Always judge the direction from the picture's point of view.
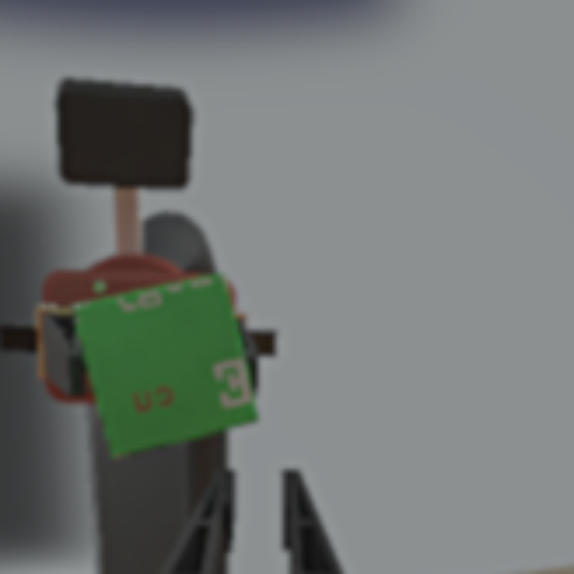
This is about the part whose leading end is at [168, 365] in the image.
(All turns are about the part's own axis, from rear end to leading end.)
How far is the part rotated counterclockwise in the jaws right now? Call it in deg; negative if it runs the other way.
14

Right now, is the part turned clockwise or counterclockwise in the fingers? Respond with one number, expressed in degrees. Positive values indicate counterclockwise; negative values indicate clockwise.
14
